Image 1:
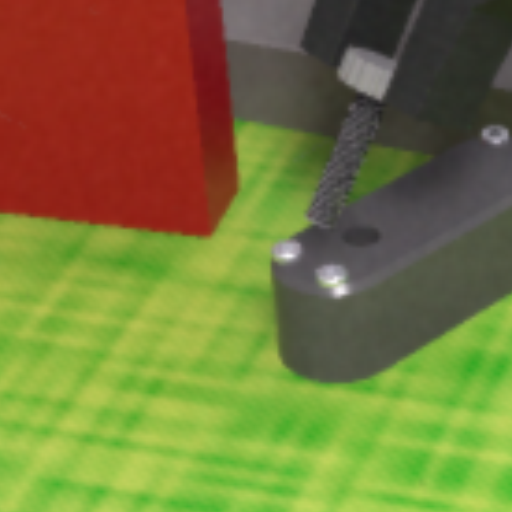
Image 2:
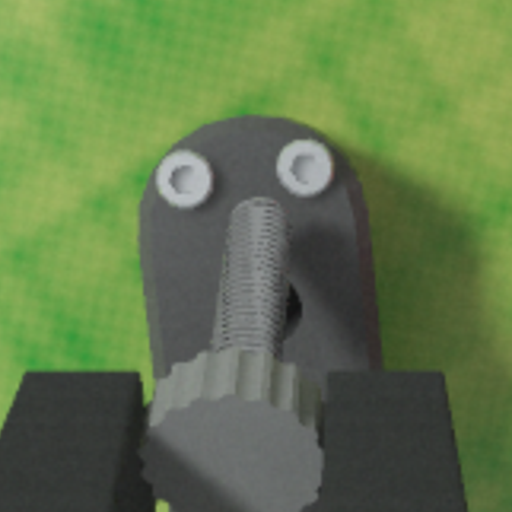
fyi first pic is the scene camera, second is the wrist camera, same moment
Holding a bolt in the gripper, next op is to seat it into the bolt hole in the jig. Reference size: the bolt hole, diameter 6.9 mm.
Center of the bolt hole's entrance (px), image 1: (361, 235)
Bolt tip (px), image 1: (319, 222)
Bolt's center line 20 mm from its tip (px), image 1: (362, 122)
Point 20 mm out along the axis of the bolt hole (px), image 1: (354, 142)
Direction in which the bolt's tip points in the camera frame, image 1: [-0.42, 0.88, 0.22]
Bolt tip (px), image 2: (261, 222)
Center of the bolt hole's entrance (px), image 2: (266, 310)
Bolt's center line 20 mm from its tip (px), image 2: (245, 366)
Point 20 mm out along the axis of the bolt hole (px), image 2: (252, 339)
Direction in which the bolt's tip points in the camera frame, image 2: [0.00, -0.62, 0.78]
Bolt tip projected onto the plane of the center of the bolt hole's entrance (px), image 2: (265, 217)
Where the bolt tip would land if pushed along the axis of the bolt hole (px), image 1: (322, 254)
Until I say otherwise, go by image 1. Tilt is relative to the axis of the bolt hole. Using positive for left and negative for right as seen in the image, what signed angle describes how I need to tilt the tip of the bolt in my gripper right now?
-26°
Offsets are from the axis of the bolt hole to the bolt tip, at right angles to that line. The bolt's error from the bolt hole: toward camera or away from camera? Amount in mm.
Toward camera, 5.2 mm.
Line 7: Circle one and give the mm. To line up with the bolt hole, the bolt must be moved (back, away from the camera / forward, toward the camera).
Back, away from the camera, 5.2 mm
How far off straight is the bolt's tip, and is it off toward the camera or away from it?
19°, toward the camera
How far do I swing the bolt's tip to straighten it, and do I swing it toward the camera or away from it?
19°, away from the camera
